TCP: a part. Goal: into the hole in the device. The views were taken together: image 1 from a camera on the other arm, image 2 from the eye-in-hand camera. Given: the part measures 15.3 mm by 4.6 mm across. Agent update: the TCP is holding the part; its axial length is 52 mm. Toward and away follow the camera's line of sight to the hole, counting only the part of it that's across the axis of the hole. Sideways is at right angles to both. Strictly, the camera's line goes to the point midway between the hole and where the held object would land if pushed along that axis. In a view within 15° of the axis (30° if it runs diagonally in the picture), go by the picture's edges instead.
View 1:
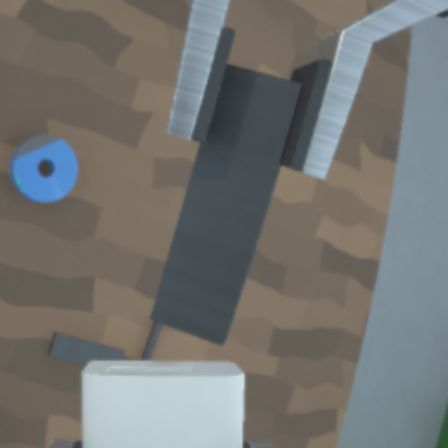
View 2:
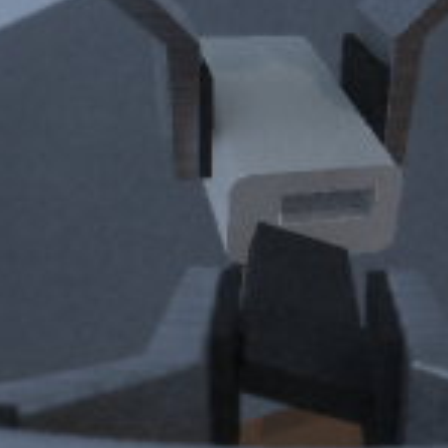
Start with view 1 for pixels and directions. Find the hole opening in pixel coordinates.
[151, 369]
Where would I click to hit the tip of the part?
[188, 330]
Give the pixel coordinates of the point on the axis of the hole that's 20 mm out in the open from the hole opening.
[152, 266]
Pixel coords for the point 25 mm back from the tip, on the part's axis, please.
[224, 209]
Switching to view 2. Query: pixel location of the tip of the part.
[298, 246]
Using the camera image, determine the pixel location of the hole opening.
[329, 207]
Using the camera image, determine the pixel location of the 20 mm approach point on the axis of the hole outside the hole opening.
[365, 273]
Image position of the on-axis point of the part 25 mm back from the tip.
[300, 304]
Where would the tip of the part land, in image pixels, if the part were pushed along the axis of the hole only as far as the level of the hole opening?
[287, 222]
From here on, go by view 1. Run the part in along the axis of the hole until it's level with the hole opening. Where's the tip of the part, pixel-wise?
[187, 367]
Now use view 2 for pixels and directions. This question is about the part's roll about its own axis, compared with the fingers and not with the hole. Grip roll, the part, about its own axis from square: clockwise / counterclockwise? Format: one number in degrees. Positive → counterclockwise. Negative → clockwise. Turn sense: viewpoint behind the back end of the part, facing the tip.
-18
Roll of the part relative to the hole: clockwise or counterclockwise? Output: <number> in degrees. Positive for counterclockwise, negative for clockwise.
-17
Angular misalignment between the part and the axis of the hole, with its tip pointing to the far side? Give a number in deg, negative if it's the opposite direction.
21
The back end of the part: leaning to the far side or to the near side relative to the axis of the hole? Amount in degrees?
21° to the near side
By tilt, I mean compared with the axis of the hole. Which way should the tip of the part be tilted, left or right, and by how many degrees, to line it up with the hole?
Left, 6 degrees
